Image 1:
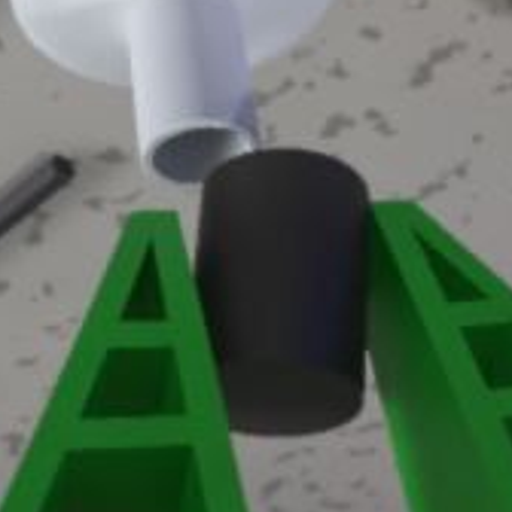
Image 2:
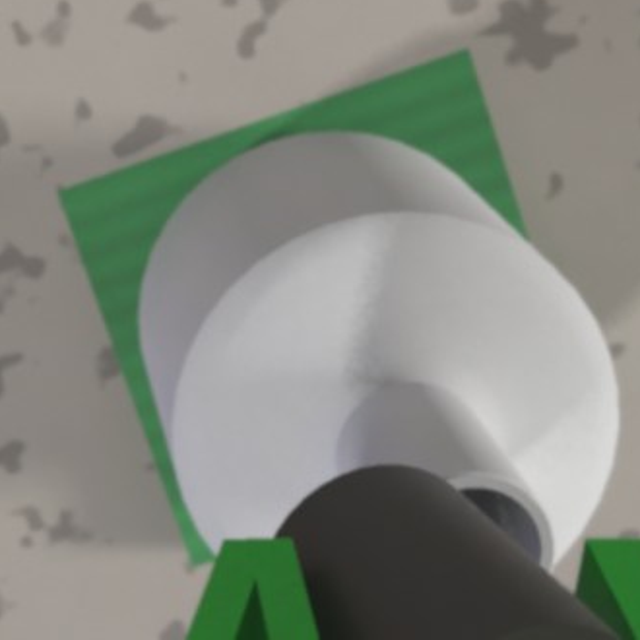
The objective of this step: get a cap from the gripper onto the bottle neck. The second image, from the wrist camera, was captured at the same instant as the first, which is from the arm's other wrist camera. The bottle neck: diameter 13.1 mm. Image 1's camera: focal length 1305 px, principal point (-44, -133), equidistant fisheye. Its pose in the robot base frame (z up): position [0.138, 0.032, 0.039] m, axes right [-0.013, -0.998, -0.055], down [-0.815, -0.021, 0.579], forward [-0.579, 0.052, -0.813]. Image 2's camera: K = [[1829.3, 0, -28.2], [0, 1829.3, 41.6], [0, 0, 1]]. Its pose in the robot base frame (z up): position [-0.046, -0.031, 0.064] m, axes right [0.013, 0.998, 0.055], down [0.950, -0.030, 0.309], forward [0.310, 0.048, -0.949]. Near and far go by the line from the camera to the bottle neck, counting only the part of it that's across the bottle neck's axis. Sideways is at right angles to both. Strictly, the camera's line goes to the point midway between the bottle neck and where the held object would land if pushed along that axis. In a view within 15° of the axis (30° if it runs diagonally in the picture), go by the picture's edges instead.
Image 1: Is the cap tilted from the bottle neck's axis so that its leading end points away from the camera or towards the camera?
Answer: Away

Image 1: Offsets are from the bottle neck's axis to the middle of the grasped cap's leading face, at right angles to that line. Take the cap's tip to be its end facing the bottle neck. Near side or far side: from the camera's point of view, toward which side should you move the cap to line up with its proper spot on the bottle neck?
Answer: Near side

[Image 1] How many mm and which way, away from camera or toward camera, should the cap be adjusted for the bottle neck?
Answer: 2.7 mm toward the camera.

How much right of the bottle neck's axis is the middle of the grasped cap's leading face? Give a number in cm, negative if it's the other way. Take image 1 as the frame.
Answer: 0.82

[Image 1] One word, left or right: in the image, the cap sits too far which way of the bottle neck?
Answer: right

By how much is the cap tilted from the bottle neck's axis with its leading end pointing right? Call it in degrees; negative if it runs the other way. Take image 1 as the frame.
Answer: 11

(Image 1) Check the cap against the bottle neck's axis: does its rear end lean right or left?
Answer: Left
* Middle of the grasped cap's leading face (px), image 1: (285, 195)
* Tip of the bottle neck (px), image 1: (201, 156)
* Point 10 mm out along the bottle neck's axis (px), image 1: (211, 236)
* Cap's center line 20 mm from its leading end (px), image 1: (274, 363)
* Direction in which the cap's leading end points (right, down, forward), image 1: [0.20, -0.67, 0.72]
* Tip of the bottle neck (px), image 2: (471, 553)
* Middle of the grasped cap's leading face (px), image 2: (373, 578)
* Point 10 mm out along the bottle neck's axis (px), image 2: (510, 618)
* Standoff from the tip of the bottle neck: 0.50 cm
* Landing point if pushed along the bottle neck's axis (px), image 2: (358, 547)
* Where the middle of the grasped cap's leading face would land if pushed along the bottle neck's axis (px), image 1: (278, 156)
